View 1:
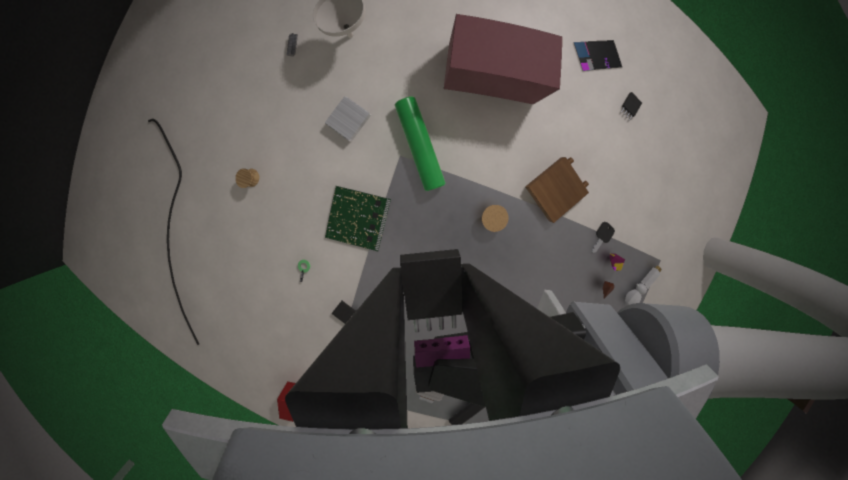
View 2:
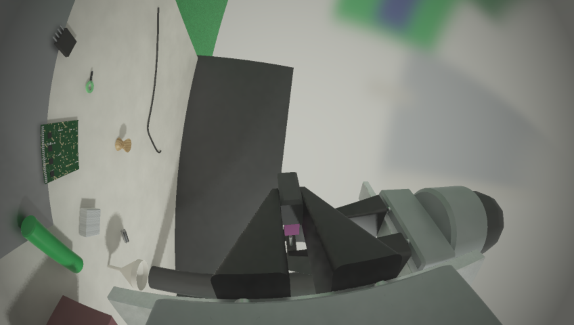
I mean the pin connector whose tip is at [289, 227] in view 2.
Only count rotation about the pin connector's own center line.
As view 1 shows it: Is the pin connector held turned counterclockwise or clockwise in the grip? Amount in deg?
counterclockwise, 0.2°
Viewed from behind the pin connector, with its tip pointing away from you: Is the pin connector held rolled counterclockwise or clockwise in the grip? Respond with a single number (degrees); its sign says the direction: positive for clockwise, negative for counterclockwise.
-0.2
